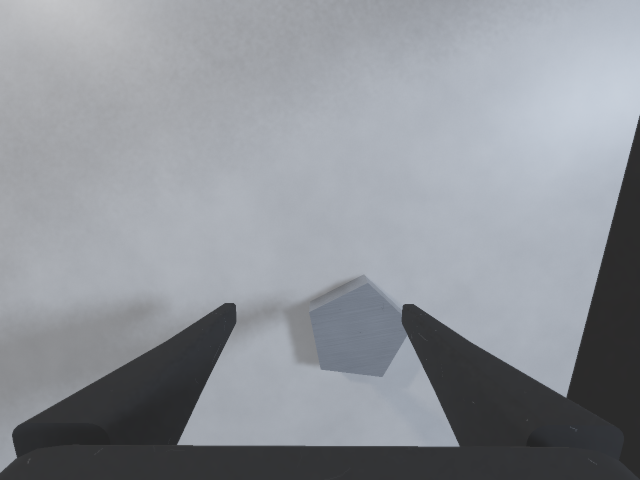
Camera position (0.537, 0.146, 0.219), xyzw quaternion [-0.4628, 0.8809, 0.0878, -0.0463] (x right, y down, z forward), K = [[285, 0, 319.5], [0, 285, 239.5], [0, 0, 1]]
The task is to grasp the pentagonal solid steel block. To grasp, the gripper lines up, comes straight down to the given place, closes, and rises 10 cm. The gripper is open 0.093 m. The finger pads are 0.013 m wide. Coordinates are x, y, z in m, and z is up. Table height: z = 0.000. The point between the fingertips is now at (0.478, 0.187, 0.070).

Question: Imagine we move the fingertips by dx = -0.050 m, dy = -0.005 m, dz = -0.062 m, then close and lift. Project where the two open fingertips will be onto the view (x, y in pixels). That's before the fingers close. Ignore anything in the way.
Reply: (301, 323) and (417, 323)

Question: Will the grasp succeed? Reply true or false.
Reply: true

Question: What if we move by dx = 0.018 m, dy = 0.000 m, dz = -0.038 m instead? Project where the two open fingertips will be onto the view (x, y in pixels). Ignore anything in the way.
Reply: (236, 267) and (372, 268)

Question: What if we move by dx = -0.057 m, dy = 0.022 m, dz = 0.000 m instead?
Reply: (265, 405) and (419, 405)

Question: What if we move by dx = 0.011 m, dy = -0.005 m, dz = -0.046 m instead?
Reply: (250, 268) and (380, 268)

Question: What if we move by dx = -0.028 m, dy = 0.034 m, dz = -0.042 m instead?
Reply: (239, 340) and (366, 341)
